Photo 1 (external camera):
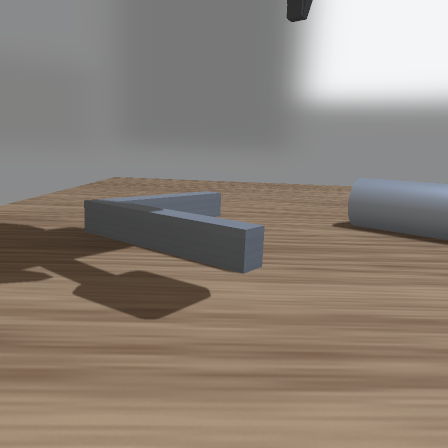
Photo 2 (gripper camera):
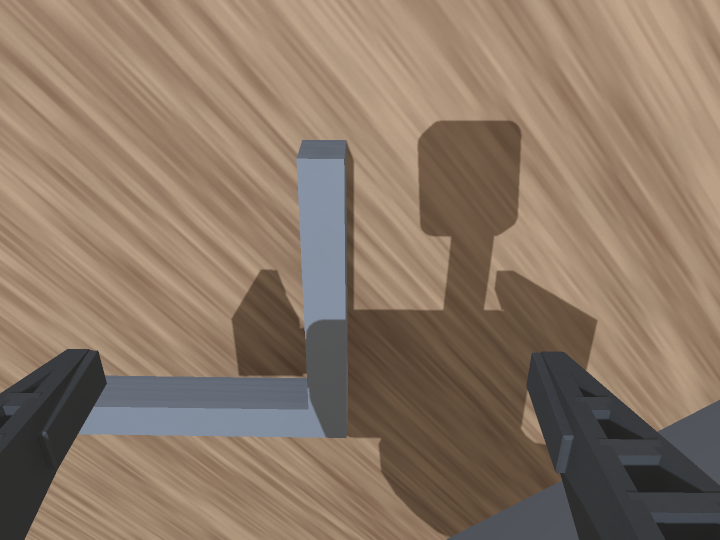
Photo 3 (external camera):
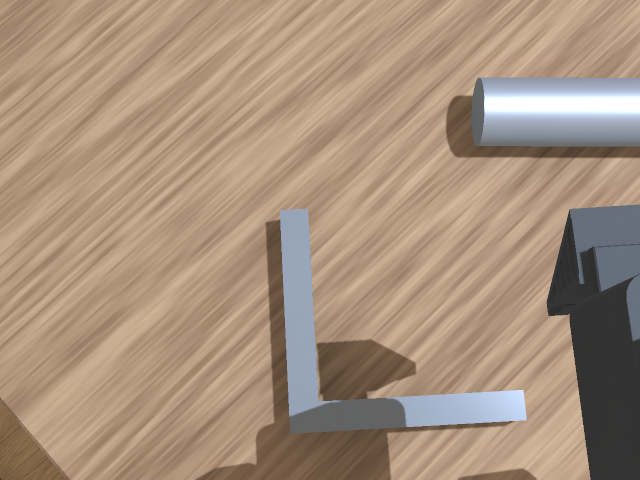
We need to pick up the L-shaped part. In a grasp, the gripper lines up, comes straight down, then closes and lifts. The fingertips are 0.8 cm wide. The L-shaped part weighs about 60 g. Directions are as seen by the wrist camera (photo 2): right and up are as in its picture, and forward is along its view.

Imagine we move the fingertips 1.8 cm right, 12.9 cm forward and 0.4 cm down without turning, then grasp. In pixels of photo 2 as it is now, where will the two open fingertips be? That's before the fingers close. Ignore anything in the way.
[284, 324] and [484, 325]

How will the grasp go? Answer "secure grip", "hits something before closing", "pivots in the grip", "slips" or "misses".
secure grip
